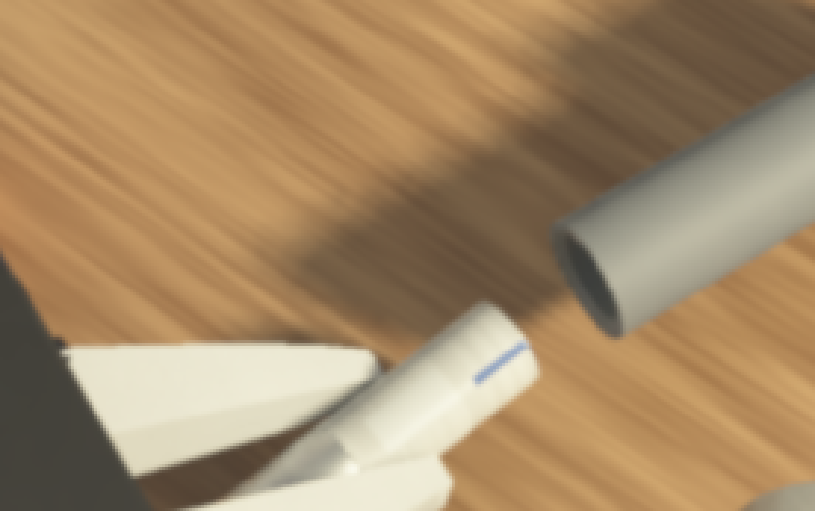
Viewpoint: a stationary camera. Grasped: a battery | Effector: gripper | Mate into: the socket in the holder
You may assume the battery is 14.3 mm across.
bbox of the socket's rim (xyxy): [558, 237, 613, 324]
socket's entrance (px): (586, 280)
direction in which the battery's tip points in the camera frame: [0.71, -0.53, 0.45]
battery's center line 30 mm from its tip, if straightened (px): (336, 441)
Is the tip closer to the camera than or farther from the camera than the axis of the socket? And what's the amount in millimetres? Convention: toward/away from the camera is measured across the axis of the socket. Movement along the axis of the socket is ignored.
farther, 3.0 mm
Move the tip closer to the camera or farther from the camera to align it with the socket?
closer
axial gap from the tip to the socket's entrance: 13.8 mm
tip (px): (510, 339)
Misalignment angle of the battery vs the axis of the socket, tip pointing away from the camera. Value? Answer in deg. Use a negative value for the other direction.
1
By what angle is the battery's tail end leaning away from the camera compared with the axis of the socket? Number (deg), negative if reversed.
-1
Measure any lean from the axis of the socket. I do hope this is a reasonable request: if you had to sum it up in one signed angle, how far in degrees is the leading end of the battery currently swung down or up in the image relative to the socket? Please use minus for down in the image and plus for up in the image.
+7°
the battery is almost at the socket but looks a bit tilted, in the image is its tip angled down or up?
its tip is angled up.
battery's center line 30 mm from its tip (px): (350, 462)
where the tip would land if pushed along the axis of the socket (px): (587, 294)
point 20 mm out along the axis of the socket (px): (472, 347)
